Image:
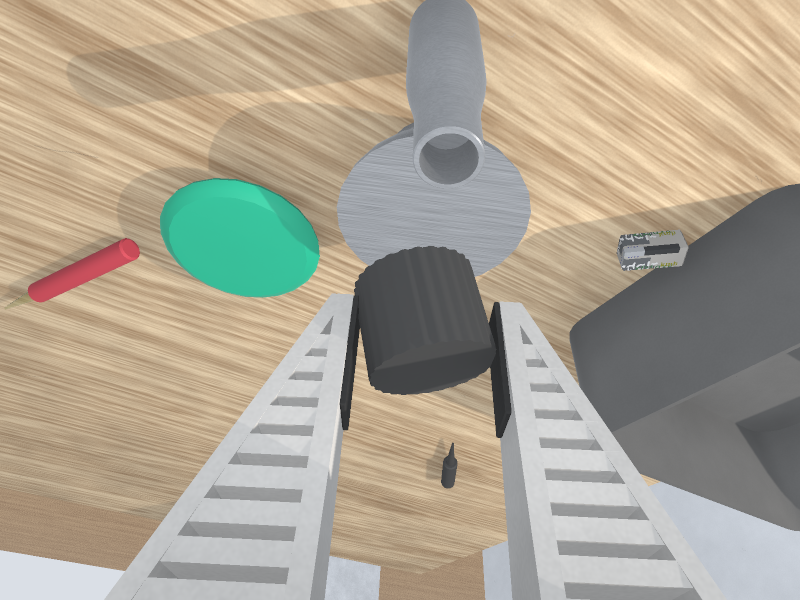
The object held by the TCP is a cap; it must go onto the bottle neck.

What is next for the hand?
Swing the cap's tail end 12 deg to the left and 12 deg toward the viewer, pivoting on its leading end. Shift the cap 8 mm to the right and 2 mm away from the viewer. Then guide it straight on.
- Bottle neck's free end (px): (448, 159)
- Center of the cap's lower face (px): (413, 281)
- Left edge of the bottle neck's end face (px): (412, 160)
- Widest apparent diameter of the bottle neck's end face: 73 px
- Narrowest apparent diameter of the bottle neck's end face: 62 px
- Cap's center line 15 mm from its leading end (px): (428, 348)
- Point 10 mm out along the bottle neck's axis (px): (449, 183)
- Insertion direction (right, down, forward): [0.04, -0.75, 0.66]
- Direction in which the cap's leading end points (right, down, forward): [-0.18, -0.85, 0.49]
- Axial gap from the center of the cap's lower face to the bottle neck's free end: 46 mm
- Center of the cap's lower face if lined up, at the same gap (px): (453, 289)
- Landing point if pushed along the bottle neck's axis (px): (417, 152)
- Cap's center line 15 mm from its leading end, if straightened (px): (411, 341)
